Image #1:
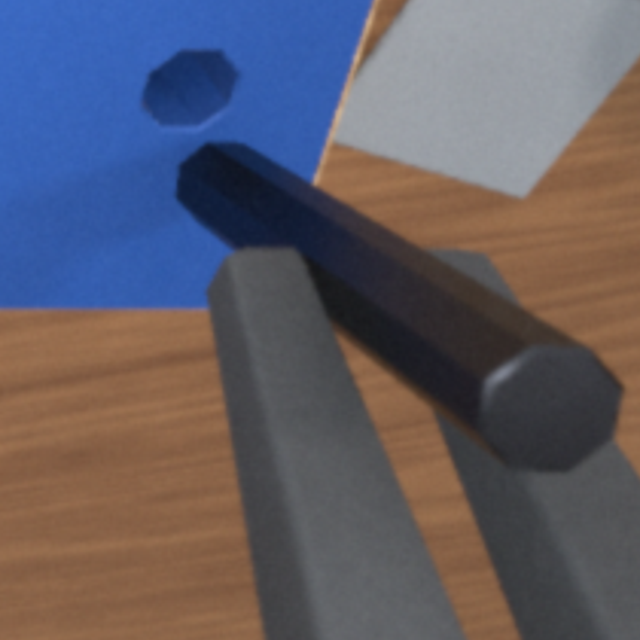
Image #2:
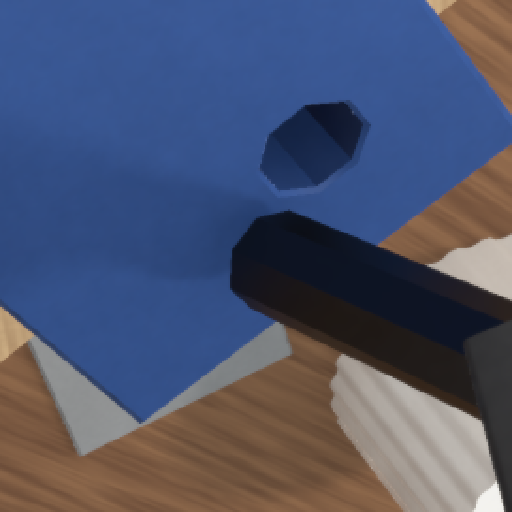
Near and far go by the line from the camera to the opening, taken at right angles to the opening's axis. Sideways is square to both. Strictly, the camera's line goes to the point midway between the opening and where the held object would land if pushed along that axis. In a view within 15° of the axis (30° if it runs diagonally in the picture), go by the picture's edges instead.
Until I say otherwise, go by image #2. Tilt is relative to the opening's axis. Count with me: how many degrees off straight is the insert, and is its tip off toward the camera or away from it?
5.6 degrees, away from the camera.
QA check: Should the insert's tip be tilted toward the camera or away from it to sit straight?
The tip should be tilted 5.6° toward the camera.
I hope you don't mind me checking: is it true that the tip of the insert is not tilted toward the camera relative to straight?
Yes
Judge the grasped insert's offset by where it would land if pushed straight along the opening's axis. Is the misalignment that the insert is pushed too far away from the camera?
Yes
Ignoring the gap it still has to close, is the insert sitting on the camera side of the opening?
No
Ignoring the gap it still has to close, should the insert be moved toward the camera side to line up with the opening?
Yes
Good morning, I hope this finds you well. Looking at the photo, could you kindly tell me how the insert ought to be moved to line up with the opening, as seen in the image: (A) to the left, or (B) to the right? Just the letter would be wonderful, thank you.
B
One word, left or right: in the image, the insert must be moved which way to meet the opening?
right
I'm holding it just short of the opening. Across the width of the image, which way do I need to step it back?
To the right.
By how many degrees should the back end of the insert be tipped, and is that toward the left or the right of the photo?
20.0°, toward the left.
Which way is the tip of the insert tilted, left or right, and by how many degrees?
Left, 20.0 degrees
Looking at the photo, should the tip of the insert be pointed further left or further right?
It should be pointed further right.
